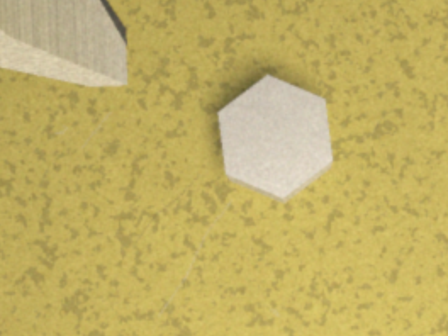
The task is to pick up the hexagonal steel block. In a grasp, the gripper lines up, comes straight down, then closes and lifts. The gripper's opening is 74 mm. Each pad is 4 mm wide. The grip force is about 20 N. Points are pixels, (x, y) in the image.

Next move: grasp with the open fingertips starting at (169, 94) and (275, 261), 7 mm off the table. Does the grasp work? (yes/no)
no
